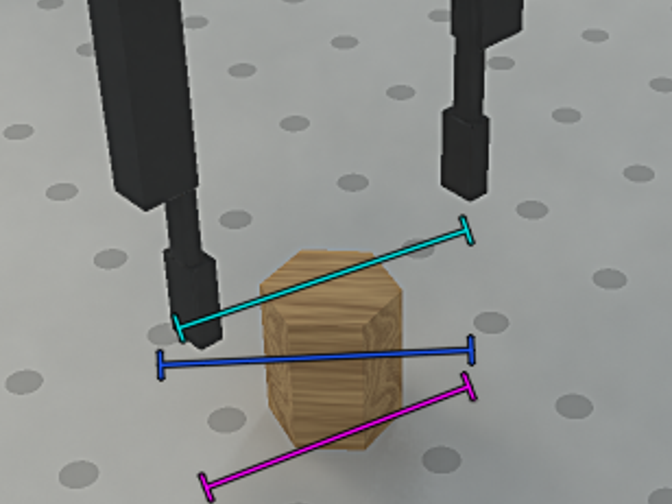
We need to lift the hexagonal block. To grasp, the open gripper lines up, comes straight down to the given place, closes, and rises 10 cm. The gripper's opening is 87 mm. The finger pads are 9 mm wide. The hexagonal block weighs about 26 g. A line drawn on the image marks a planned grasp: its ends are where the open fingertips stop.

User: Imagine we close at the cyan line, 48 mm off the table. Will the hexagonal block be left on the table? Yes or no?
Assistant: Yes
